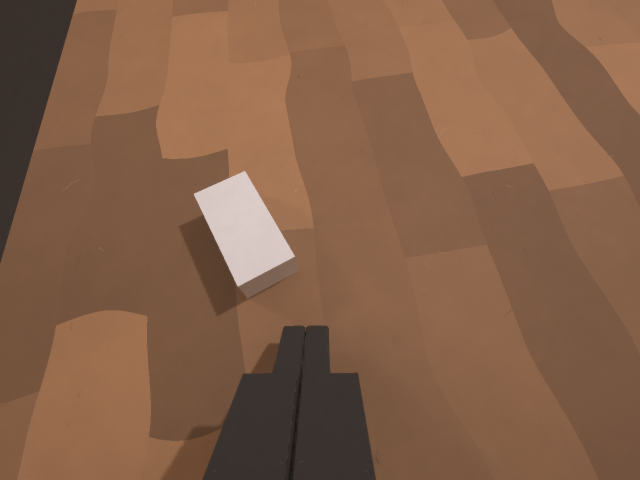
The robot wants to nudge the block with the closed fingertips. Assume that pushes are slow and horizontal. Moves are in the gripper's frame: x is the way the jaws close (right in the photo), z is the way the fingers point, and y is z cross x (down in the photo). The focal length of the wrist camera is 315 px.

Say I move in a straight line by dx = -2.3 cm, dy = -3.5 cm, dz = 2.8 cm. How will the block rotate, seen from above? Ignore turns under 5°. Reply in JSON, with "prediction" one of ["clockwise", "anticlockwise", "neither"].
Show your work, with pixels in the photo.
The push goes from (306, 344) to (268, 266).
In the photo, it goes mostly up.
The center of mass is at (246, 232).
The push's line passes through the center of mass.
Pushing up, through the center of mass, slides it with almost no turn.
Answer: {"prediction": "neither"}

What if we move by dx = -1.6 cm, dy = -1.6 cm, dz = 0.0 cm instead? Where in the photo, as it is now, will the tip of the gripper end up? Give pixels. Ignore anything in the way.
(274, 317)
